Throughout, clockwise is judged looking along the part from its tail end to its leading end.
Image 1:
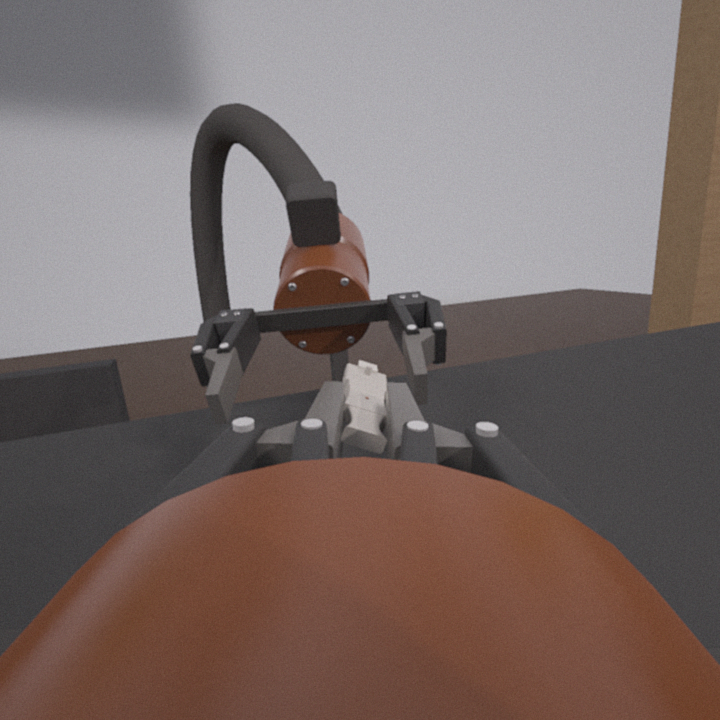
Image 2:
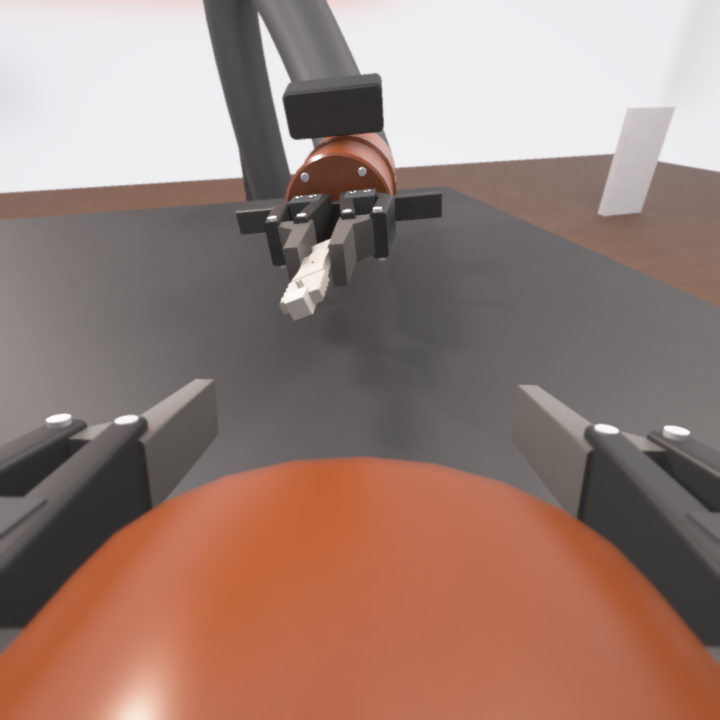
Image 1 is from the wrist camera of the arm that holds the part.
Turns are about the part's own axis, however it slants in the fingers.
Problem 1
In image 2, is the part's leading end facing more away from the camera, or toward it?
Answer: toward
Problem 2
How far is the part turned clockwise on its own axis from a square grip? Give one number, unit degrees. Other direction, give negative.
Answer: 17
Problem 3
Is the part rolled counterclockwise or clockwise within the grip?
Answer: clockwise
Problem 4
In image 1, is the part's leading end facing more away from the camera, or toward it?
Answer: away
